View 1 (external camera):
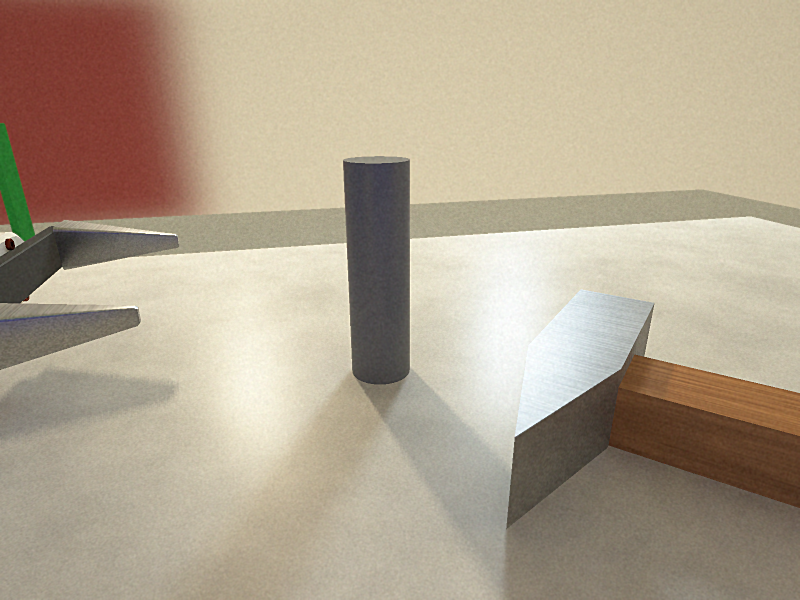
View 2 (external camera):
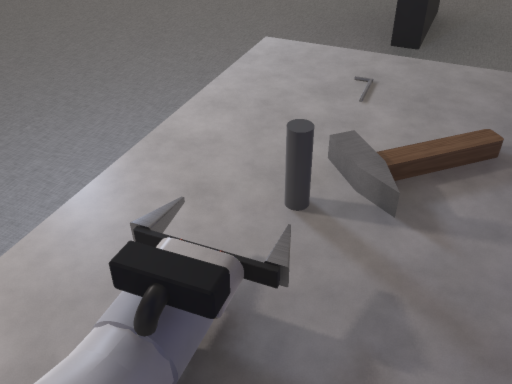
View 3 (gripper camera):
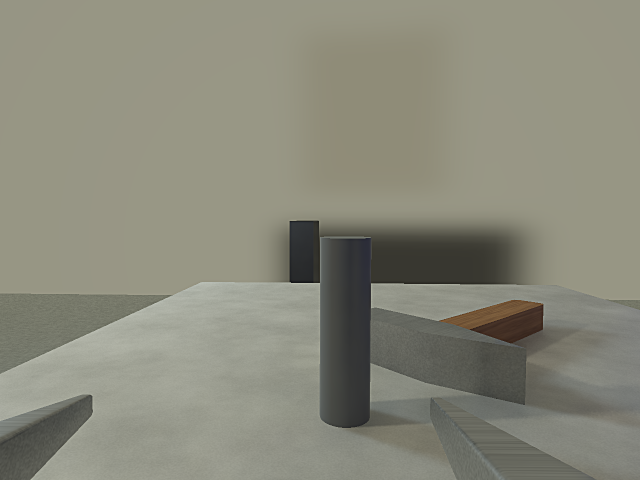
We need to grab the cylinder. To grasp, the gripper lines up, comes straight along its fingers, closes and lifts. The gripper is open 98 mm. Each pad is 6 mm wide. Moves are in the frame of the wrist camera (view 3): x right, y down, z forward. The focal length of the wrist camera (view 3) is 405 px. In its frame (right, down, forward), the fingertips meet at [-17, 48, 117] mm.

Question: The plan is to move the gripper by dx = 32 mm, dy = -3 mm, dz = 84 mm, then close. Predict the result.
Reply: It's held firmly, and lifts cleanly.
